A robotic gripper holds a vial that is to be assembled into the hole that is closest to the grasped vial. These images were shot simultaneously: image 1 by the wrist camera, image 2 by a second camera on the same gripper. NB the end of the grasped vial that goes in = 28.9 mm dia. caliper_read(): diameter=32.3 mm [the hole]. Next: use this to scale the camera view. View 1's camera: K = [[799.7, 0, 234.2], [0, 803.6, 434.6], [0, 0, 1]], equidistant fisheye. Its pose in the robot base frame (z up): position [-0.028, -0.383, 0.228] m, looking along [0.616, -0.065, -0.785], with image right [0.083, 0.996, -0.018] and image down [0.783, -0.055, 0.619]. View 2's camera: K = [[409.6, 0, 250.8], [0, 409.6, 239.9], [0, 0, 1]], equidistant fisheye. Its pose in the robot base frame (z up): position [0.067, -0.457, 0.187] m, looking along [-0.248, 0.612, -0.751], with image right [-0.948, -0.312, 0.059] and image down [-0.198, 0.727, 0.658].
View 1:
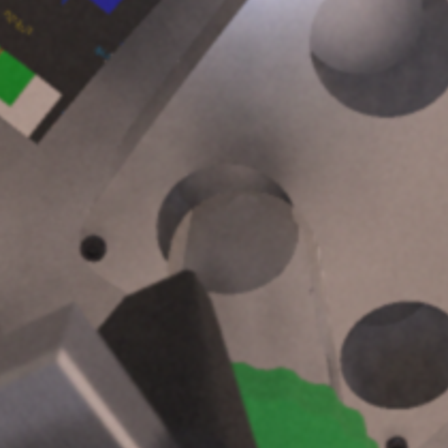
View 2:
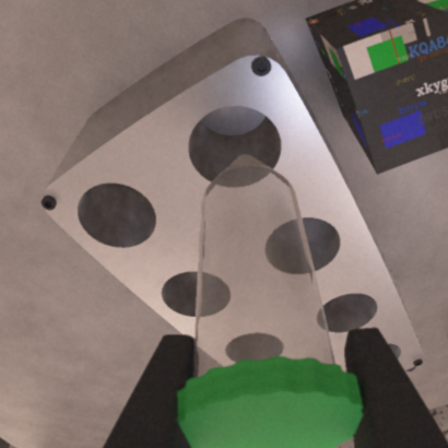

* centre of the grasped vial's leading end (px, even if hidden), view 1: (245, 209)
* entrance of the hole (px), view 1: (227, 231)
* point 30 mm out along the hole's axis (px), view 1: (223, 294)
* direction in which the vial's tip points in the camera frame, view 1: [0.02, -0.62, 0.78]
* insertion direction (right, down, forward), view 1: [0.02, -0.62, 0.78]
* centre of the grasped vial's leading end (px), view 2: (245, 163)
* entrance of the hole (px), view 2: (235, 148)
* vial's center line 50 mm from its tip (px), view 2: (254, 262)
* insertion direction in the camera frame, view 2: [-0.06, -0.66, 0.75]
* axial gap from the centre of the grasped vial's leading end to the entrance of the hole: 0.1 mm
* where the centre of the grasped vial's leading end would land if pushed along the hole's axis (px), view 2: (245, 163)
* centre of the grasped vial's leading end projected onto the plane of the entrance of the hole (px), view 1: (245, 209)
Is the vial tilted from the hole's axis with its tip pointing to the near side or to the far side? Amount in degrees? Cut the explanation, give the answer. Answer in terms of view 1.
0°
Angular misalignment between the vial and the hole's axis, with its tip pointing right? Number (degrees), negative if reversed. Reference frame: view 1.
0
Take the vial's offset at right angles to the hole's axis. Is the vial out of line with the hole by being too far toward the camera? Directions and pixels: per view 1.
Yes
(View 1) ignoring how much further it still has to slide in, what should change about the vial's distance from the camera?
make it farther
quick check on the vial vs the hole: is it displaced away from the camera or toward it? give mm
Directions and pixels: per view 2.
away from the camera, 6.0 mm
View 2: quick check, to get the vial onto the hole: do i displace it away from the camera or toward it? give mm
toward the camera, 6.0 mm
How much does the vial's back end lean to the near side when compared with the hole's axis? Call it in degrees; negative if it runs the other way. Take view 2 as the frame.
0
